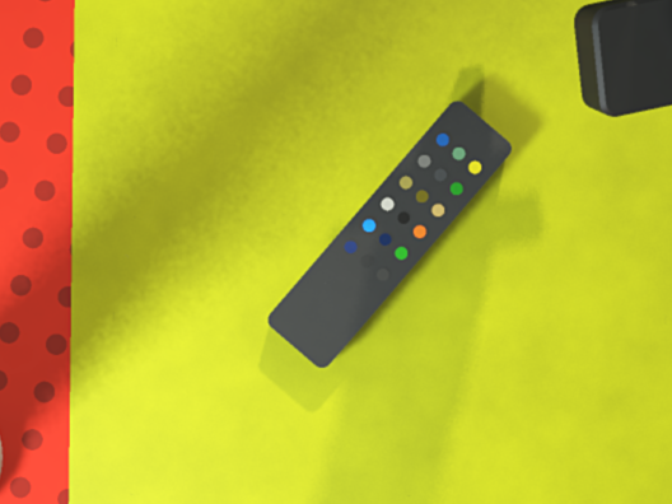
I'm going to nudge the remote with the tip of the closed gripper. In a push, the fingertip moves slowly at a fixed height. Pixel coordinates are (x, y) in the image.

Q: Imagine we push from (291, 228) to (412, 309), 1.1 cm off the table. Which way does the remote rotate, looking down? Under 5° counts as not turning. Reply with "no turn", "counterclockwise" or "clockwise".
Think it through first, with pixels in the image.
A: In the image, it goes mostly right.
The center of mass is at (389, 235).
The push's line passes below the center of mass.
Pushing right, below the center of mass, turns it counterclockwise.
Answer: counterclockwise
